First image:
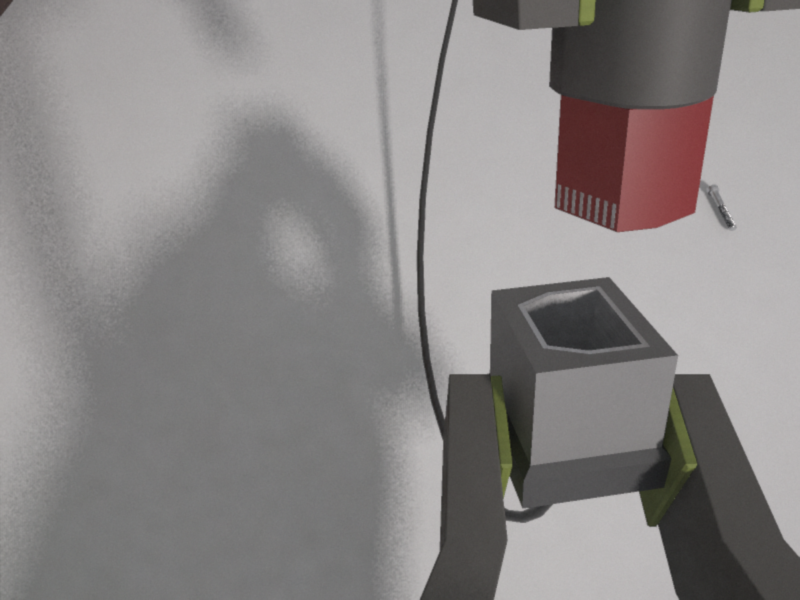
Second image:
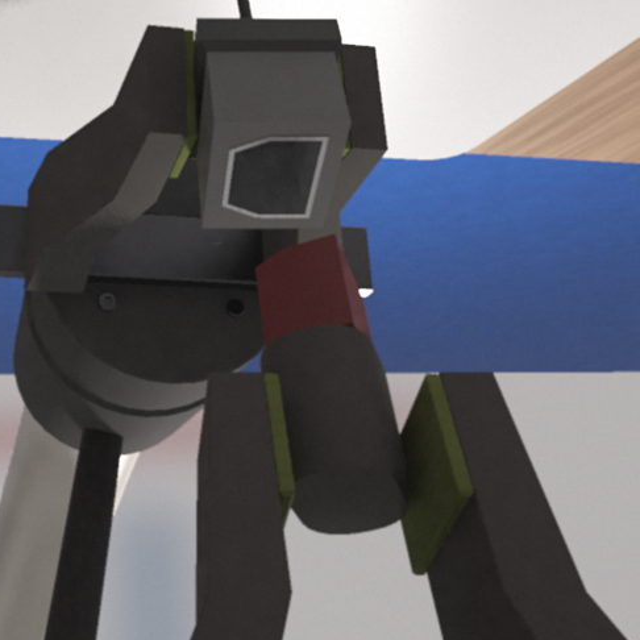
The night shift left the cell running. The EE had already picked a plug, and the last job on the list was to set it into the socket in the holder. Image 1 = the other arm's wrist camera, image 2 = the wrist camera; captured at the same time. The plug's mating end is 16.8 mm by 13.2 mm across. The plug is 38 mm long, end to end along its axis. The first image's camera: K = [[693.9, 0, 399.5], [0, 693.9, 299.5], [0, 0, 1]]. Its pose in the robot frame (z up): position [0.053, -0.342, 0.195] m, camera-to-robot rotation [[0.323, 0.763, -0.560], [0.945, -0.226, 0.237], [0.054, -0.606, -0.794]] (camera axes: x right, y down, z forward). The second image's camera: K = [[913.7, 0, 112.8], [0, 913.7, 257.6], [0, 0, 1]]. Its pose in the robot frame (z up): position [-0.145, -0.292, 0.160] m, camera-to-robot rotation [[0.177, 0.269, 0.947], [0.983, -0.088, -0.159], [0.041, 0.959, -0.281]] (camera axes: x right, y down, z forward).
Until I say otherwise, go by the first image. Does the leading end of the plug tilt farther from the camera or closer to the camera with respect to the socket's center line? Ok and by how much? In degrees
closer, 1°
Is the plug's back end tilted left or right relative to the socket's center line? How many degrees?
left, 1°
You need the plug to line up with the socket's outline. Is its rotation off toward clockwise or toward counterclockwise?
It's off toward counterclockwise.
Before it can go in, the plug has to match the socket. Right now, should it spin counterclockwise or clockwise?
clockwise
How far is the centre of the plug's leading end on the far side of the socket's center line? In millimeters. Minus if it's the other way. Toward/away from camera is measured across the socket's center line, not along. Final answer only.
-0.3
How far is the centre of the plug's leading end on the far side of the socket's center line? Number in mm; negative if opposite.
-0.3
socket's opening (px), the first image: (576, 320)
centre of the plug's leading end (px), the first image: (616, 209)
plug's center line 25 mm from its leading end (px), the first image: (634, 26)
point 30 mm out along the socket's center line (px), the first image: (593, 138)
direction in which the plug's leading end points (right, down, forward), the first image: [0.05, 0.88, 0.48]
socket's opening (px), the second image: (272, 178)
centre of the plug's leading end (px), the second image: (307, 277)
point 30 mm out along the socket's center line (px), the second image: (294, 323)
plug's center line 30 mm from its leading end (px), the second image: (337, 447)
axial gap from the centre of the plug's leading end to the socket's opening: 19.6 mm
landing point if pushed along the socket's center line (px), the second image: (291, 187)
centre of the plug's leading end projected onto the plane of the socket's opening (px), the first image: (603, 323)
